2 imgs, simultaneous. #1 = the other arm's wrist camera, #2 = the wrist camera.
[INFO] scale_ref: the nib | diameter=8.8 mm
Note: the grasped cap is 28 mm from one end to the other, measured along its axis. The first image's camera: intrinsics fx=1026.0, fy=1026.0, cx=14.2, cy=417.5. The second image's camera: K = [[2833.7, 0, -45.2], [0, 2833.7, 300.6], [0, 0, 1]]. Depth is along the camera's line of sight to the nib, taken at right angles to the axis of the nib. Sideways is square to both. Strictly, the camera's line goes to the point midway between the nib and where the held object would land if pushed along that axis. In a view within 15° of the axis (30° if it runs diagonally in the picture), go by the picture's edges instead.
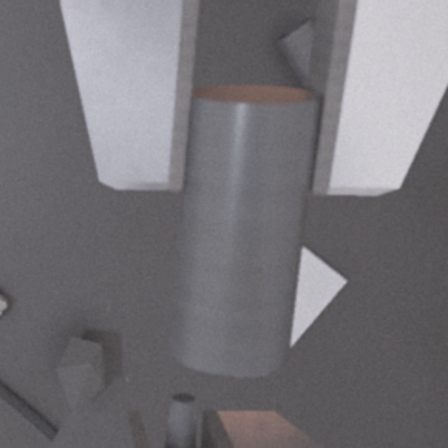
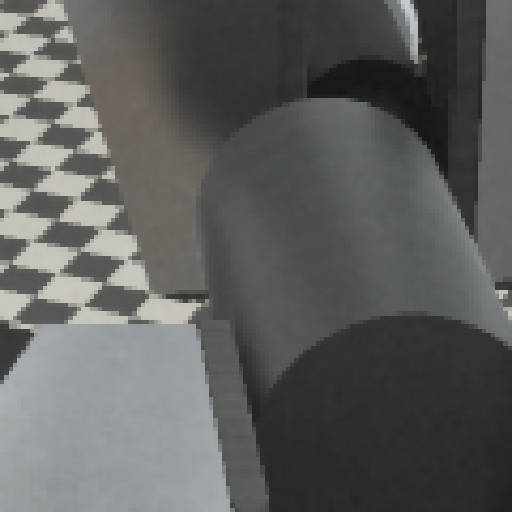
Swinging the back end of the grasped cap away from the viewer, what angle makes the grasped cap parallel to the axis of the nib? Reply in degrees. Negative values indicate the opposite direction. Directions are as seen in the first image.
-0.9
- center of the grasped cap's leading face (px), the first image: (229, 355)
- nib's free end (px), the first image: (183, 398)
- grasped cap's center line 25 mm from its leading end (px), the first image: (250, 127)
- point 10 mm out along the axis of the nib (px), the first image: (189, 316)
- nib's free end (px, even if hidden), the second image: (393, 183)
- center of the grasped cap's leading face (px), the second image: (319, 215)
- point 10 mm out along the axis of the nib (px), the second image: (424, 249)
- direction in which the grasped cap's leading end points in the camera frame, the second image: [-0.01, -0.39, 0.92]
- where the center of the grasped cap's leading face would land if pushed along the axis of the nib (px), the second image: (306, 180)
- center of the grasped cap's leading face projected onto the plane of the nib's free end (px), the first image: (225, 399)
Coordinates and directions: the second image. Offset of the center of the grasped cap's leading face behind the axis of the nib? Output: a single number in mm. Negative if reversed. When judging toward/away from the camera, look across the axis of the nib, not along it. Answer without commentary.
-2.1
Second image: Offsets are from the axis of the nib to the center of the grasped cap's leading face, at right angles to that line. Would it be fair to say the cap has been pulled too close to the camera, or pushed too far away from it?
pulled
